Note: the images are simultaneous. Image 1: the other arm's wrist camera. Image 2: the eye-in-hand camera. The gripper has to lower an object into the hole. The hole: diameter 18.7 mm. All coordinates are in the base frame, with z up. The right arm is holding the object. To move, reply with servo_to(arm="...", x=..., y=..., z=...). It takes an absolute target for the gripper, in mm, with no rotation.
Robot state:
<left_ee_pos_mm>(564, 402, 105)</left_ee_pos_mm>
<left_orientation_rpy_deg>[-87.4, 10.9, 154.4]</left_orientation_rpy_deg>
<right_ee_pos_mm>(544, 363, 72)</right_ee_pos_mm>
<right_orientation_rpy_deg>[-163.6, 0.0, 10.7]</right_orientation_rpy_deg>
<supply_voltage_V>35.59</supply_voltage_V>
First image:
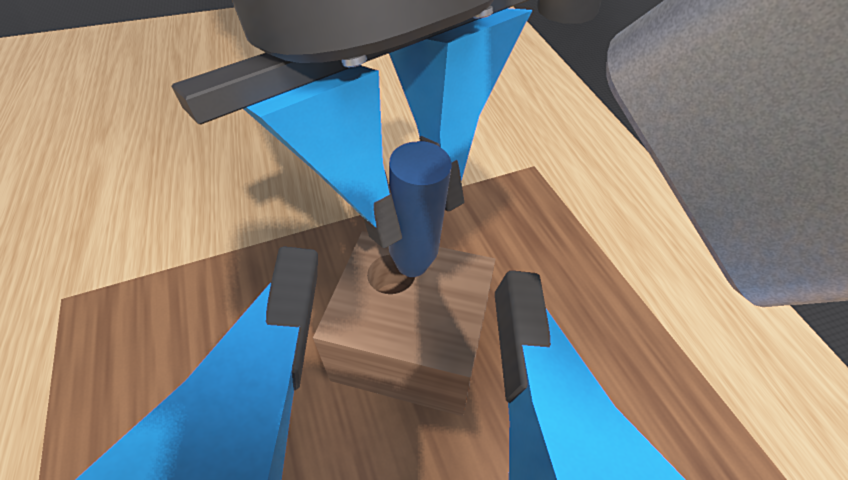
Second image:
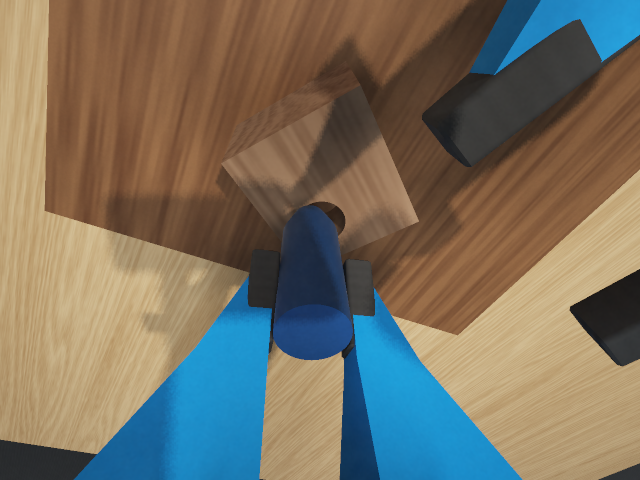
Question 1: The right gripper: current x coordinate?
544
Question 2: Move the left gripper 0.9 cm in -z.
servo_to(arm="left", x=564, y=402, z=96)
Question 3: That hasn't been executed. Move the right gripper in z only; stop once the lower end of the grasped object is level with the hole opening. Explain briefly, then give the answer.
Now at (544, 363, 72)
Move by (0, 0, -9)
x: 544 + 0 = 544
y: 363 + 0 = 363
z: 72 - 9 = 63
=> servo_to(arm="right", x=544, y=363, z=63)
